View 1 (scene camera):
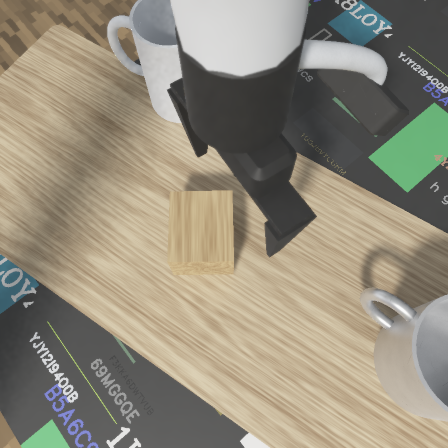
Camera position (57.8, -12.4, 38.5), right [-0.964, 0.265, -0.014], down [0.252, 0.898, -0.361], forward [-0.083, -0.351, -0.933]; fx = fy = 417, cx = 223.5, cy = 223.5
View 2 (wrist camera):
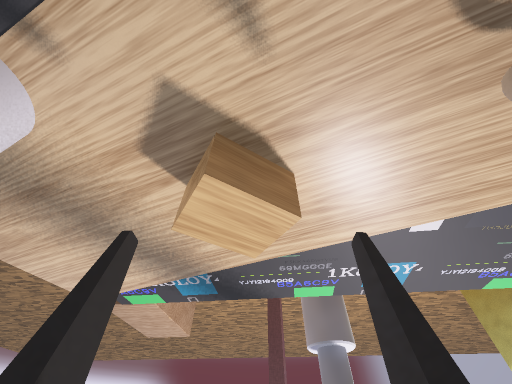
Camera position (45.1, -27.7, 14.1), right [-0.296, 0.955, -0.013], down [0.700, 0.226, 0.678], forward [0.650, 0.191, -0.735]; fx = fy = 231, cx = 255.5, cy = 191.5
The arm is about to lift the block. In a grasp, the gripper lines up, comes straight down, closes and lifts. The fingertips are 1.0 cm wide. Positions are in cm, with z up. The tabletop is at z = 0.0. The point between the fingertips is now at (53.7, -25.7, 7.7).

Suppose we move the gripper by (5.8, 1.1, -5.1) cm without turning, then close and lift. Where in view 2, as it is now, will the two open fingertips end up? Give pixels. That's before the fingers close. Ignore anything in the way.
(178, 227) and (305, 228)

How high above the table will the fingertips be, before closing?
2.5 cm

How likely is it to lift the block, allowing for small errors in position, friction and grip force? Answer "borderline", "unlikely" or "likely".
unlikely

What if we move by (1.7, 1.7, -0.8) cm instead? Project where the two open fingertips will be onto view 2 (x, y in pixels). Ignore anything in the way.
(173, 247) and (358, 249)

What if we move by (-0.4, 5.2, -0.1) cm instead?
(246, 249) and (450, 251)
